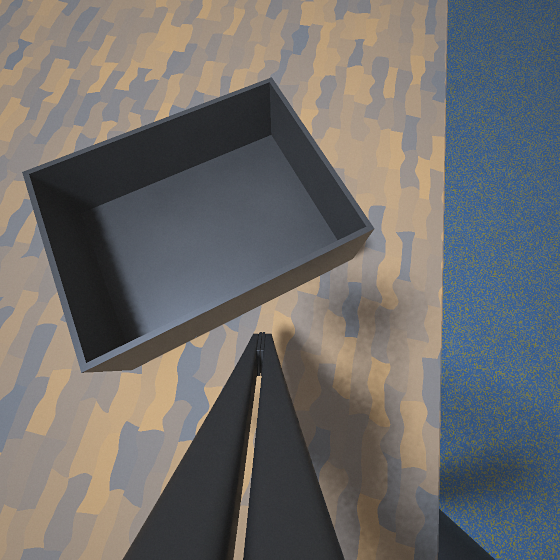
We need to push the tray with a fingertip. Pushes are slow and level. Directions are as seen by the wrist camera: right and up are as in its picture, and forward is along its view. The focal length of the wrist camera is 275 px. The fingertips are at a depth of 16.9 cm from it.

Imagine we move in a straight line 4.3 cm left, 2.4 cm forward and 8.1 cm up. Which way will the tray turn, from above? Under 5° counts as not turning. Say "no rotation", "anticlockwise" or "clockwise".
no rotation
